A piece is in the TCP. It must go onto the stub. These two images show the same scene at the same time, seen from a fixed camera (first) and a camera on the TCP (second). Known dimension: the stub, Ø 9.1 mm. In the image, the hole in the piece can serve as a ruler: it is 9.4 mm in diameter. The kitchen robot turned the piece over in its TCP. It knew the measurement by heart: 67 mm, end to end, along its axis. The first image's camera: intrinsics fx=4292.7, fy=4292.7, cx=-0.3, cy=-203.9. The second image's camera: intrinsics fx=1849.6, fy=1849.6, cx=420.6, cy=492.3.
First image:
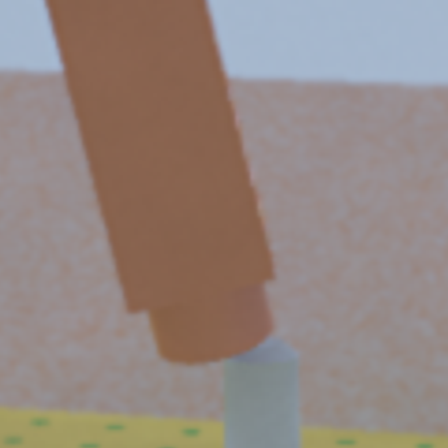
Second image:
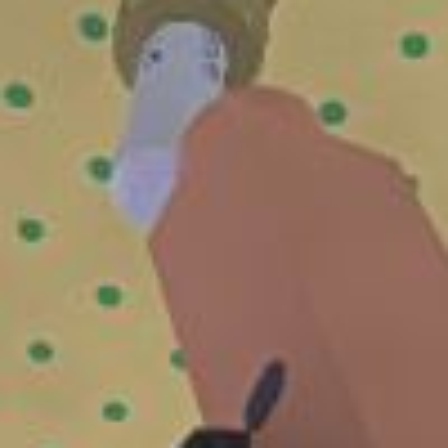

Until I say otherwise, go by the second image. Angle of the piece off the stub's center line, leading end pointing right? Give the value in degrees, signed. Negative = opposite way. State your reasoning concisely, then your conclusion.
Leading end at (253, 156)
30 mm back along its center line: (329, 331)
If it were straight, that would be at (227, 343)
The difference has a component of 97.7 px right
At about 12.53 px/mm, that's 97.7 / 12.53 = 7.8 mm
Its tail end leans asin(7.8 / 30) = 15° that way, so its leading end points left
Answer: -15

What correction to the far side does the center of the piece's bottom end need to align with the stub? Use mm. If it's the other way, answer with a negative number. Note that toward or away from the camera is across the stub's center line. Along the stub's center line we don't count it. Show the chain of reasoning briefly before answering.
The second image: leading end at (253, 156), stub at (155, 197)
The first image: leading end at (216, 339), stub at (260, 341)
Let g be the gap along the axis, d the offset away from the second image's camera, and s the offset to the right in the second image
s ≈ 8.3 mm
In the second image it looks -5.7 mm out along the axis: 0.52 g + 0.85 d - 0.04 s = -5.7
In the first image it looks 0.3 mm out along the axis: 0.98 g + 0.21 d - 0.07 s = 0.3
Solving: g = 2.6 mm, d = -7.9 mm
Answer: +7.9

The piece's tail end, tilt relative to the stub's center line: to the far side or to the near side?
Near side
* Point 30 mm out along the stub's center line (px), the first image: (256, 95)
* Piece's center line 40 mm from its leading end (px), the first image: (134, 25)
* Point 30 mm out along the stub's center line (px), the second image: (115, 384)
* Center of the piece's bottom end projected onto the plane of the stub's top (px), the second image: (255, 142)
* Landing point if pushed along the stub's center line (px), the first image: (216, 360)
